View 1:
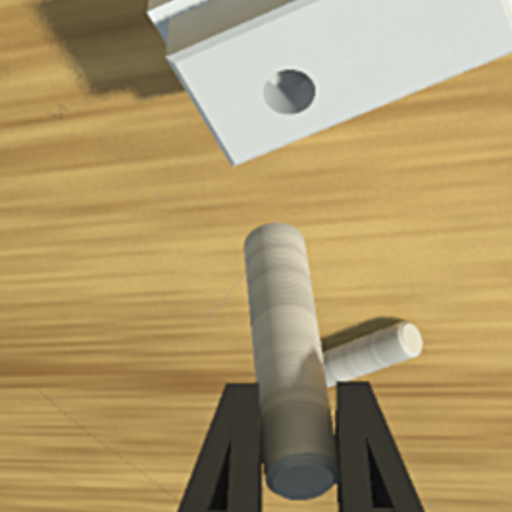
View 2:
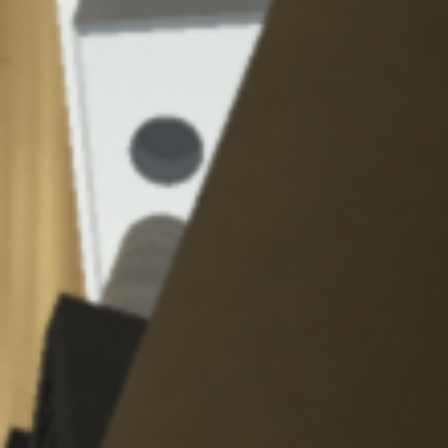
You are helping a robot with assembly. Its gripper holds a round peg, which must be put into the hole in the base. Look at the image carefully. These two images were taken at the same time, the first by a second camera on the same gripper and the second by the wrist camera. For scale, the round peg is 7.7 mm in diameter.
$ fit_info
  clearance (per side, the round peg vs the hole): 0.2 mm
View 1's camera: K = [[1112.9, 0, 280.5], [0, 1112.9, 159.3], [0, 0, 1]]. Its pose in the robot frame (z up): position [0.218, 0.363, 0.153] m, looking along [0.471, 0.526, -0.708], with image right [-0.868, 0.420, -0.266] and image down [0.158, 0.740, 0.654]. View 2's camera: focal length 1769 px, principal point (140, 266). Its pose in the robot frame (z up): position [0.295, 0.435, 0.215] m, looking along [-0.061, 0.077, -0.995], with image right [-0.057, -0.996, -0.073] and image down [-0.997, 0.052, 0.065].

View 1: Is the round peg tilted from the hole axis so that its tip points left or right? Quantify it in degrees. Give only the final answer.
left, 2°

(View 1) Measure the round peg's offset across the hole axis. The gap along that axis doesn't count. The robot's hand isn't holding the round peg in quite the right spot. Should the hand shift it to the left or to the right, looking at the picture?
It should shift it to the right.

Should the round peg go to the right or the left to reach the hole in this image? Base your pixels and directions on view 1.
The right

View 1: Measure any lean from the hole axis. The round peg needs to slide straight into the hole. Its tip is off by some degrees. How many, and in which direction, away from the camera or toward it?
4 degrees, toward the camera.

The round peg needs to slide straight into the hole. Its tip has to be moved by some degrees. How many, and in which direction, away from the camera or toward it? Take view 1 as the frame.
4 degrees, away from the camera.
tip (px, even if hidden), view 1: (273, 241)
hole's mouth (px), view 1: (289, 92)
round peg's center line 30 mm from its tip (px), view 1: (297, 434)
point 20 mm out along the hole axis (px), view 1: (296, 166)
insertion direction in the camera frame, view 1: [-0.04, -0.56, 0.83]
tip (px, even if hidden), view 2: (164, 250)
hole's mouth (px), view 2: (166, 151)
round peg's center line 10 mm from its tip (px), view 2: (149, 299)
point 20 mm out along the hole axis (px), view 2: (159, 220)
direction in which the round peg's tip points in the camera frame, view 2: [0.13, -0.41, 0.90]
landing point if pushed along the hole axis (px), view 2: (176, 119)
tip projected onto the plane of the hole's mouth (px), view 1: (265, 94)

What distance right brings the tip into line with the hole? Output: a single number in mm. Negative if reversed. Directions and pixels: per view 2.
-1

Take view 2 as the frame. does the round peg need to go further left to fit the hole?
yes
